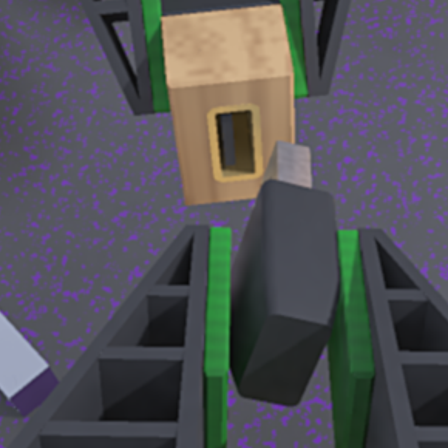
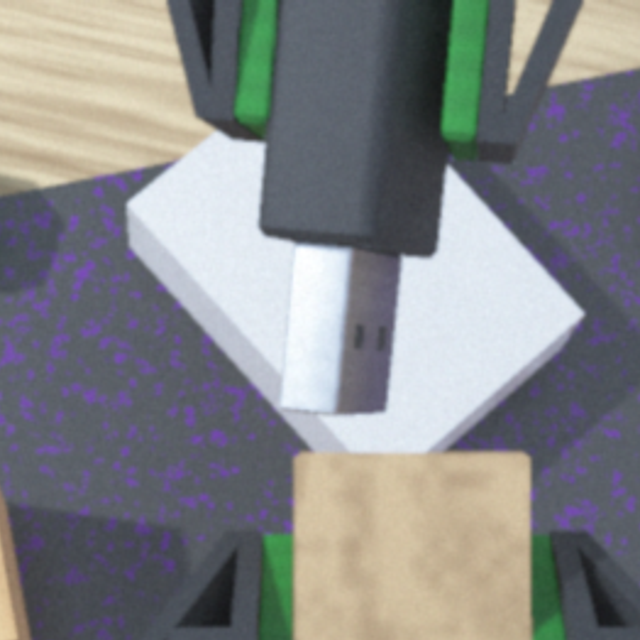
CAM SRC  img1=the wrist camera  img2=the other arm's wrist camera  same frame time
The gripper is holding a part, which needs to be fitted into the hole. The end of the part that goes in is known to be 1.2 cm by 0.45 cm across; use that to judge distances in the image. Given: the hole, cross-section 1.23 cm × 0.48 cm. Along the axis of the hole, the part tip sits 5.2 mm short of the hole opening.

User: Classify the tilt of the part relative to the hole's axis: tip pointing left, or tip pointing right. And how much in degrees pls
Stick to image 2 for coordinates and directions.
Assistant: Left, 5.9°
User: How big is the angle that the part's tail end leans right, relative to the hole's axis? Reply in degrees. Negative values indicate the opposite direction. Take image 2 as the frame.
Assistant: 5.9
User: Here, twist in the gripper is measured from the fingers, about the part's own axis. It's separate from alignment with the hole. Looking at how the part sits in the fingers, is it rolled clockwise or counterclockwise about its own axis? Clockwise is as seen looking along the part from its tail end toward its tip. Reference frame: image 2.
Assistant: Clockwise
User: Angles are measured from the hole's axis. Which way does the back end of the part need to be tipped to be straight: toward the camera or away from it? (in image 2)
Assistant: The back end needs to be tipped away from the camera.
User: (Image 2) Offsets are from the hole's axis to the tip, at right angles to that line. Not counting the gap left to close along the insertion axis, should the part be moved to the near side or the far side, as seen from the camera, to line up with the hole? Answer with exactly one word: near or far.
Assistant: near
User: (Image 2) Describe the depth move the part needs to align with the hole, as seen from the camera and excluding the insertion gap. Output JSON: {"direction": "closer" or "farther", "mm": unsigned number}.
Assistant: {"direction": "closer", "mm": 2}
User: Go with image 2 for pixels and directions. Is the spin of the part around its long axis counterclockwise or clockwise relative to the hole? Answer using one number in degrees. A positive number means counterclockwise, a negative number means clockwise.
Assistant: -19.3
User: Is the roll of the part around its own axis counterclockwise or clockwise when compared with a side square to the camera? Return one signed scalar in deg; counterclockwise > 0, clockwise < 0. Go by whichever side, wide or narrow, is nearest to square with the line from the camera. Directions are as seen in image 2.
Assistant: -19.5
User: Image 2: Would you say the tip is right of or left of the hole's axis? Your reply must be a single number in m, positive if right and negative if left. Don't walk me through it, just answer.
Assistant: -0.005
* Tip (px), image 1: (279, 179)
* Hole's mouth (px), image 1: (236, 144)
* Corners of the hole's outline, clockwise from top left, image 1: (214, 113), (251, 108), (256, 173), (221, 177)
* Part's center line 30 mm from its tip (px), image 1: (282, 335)
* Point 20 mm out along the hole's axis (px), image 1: (251, 263)
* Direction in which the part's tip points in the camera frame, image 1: [0.00, -0.65, 0.76]
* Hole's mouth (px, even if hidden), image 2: (404, 477)
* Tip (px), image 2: (334, 411)
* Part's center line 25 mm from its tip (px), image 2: (368, 64)
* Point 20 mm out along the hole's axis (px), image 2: (403, 208)
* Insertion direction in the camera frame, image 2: [0.00, 1.00, -0.05]
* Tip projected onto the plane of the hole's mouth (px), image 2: (334, 481)
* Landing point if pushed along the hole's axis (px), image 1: (274, 150)
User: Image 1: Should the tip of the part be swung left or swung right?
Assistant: It should be swung left.
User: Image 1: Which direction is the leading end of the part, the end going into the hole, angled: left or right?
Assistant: right
